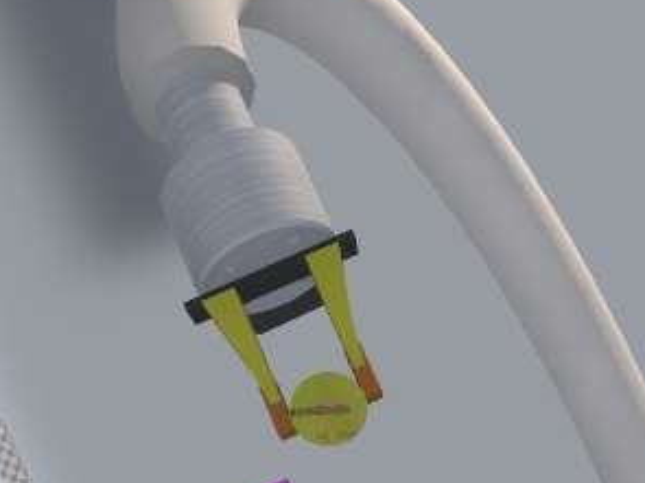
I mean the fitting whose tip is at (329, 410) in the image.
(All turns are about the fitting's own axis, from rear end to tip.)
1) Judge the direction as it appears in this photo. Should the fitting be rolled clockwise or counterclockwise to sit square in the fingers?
counterclockwise
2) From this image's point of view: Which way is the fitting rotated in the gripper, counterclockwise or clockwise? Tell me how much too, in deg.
clockwise, 20°
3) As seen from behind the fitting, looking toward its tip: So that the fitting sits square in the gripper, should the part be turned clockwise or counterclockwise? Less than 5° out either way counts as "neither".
clockwise
